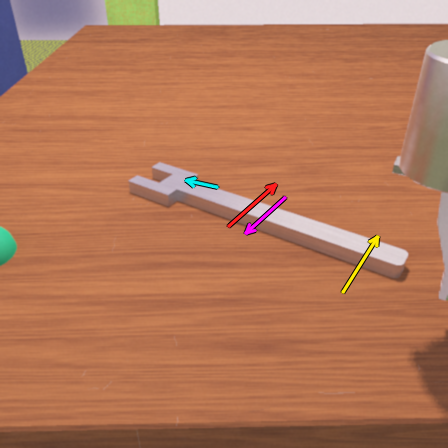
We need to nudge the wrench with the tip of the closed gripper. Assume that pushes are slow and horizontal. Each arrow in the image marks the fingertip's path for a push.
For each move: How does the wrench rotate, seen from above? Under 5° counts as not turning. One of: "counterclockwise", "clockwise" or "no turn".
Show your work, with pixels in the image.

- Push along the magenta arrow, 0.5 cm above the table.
Center of mass: (244, 210)
Path: (284, 197) to (246, 232)
Looking along the push, its line passes 1.9 cm left of the center of mass.
Pushing on the left turns it clockwise.
Answer: clockwise
